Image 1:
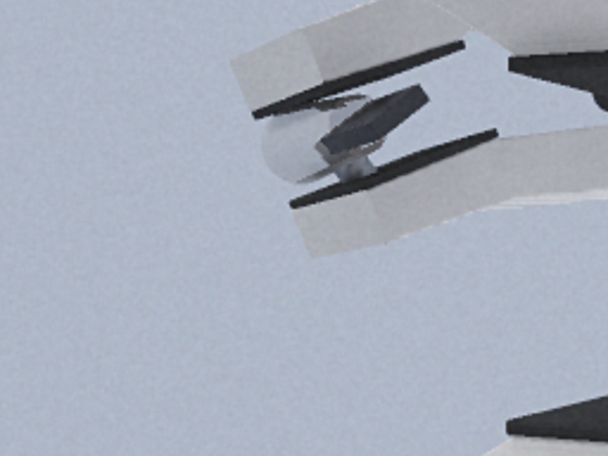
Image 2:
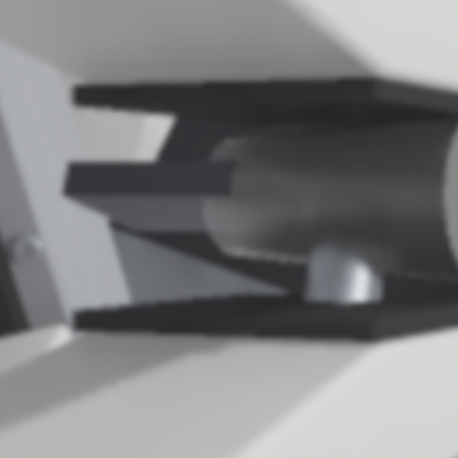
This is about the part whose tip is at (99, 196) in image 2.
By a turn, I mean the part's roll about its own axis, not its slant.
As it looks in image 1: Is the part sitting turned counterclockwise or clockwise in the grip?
Counterclockwise
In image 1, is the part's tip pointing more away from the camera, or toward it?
Toward
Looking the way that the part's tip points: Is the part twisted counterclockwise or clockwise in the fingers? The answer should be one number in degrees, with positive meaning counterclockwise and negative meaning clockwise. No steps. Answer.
-16
